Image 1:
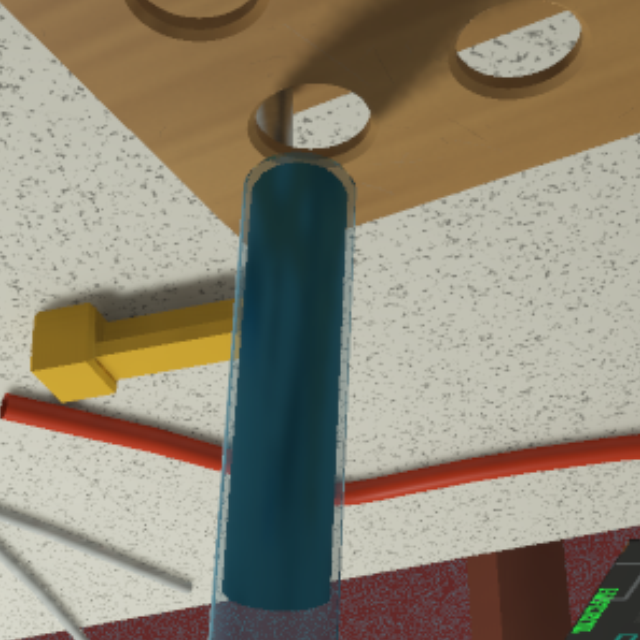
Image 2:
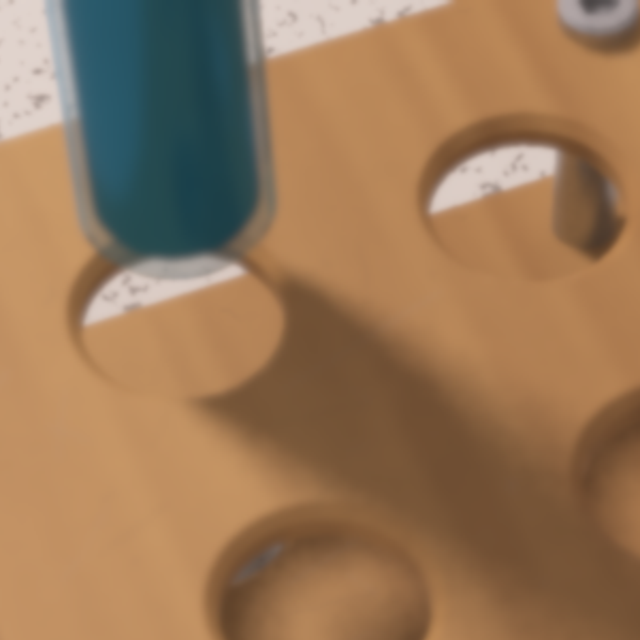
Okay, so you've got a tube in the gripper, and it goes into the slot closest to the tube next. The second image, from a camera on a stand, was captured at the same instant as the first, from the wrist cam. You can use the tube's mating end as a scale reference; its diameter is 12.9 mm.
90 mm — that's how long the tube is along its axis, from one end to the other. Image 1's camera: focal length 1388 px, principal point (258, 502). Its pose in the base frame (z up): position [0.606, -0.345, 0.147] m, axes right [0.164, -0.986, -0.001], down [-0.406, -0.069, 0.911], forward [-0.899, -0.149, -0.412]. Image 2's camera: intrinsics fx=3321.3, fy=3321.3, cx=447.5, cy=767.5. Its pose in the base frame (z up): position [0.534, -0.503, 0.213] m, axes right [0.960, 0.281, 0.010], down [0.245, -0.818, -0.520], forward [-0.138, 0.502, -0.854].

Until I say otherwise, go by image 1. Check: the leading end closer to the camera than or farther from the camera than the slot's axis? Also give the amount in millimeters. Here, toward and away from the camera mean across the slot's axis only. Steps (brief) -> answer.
Image 1: leading end at (300, 182), slot at (312, 128)
Image 2: leading end at (178, 213), slot at (181, 309)
Let g be the gap along the axis, d the offset away from image 1's camera, and s the offset to the right in image 1
s ≈ -1.6 mm
In image 1 it looks 5.9 mm out along the axis: 0.77 g + 0.63 d = 5.9
In image 2 it looks 0.4 mm across the axis (right is positive): -0.98 d - 0.19 s = 0.4
Solving: g = 7.7 mm, d = -0.1 mm
Final answer: 0.1 mm closer
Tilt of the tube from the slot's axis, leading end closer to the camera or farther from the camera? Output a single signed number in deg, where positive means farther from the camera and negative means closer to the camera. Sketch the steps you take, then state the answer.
If it were straight, the tube would be seen about 53° from end-on
It's seen about 55° from end-on
Its rear end leans 55 - 53 = 2° farther from the camera, so its leading end points closer to the camera
Final answer: -2
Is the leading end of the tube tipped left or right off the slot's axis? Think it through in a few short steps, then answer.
Leading end at (300, 182)
50 mm back along its center line: (275, 597)
If it were straight, that would be at (305, 591)
The difference has a component of 30.4 px left
At about 9.99 px/mm, that's 30.4 / 9.99 = 3.0 mm
Its rear end leans asin(3.0 / 50) = 3° that way, so its leading end points right
Final answer: Right
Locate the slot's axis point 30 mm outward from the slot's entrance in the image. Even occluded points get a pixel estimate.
(317, 350)
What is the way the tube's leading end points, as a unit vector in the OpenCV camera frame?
[0.06, -0.92, 0.38]
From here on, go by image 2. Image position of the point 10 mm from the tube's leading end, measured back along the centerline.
(164, 99)
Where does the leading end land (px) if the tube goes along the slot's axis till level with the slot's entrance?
(185, 291)
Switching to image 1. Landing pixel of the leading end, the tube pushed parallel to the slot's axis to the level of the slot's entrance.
(299, 128)
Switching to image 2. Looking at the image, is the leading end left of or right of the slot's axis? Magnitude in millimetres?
0.4 mm right
